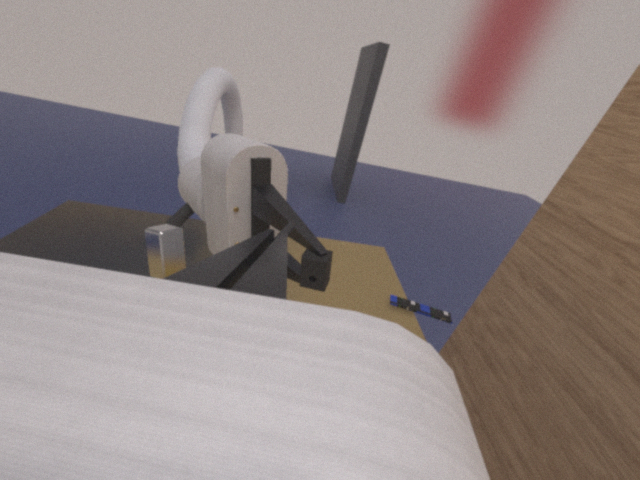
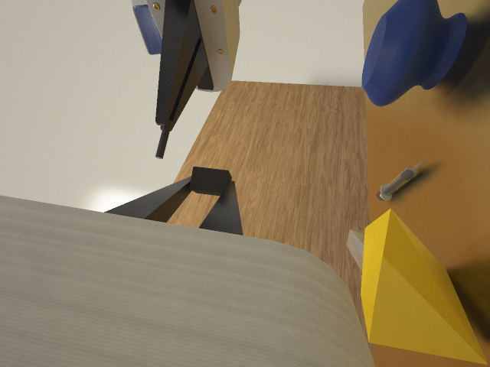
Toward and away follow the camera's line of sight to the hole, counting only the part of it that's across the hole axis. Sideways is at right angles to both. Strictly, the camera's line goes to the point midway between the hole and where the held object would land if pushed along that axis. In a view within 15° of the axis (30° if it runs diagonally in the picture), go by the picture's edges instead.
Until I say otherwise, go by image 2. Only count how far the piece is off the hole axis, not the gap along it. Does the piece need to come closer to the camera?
No.

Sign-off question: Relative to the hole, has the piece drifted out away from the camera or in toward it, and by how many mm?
In toward the camera, 2.6 mm

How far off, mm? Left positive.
41.0 mm

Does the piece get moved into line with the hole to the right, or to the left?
right
